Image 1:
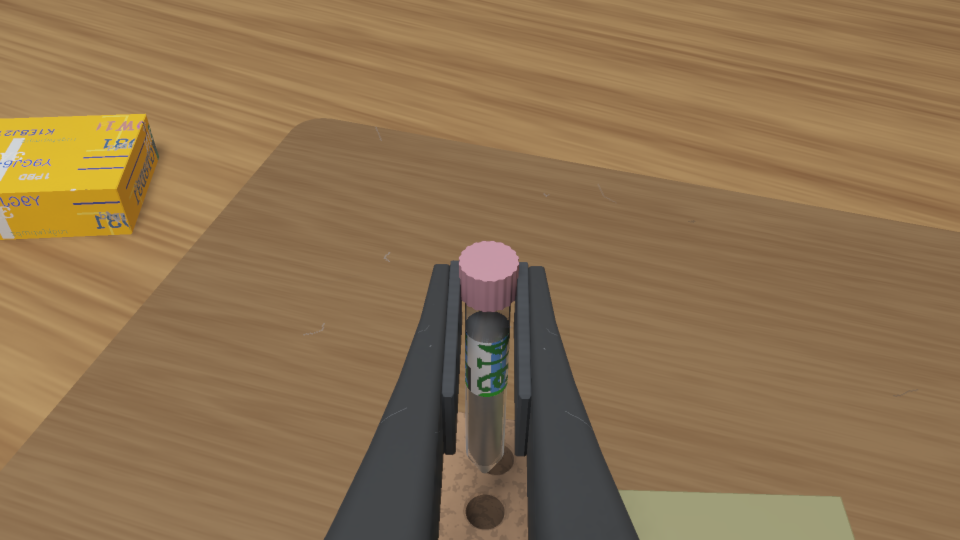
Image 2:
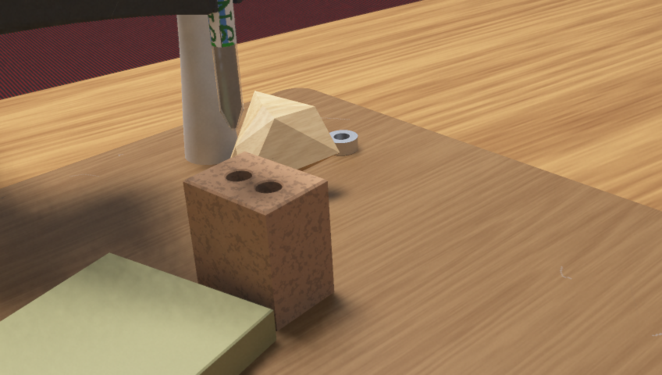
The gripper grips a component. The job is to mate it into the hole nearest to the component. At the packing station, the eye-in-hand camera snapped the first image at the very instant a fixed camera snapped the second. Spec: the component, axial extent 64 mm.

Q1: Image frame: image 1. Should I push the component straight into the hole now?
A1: Yes. It's lined up and straight, so slide it straight in.
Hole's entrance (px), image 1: (485, 510)
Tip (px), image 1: (484, 469)
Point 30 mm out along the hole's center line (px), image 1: (486, 436)
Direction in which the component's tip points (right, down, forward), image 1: [-0.01, 0.74, 0.67]
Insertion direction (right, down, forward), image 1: [-0.01, 0.74, 0.67]
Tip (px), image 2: (234, 129)
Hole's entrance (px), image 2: (238, 175)
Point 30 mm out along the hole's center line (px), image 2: (229, 97)
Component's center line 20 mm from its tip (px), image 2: (227, 75)
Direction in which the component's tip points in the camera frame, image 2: [0.05, 0.89, 0.45]
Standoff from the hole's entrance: 17.7 mm
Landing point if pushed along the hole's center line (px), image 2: (239, 174)
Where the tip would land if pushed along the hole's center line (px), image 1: (483, 511)
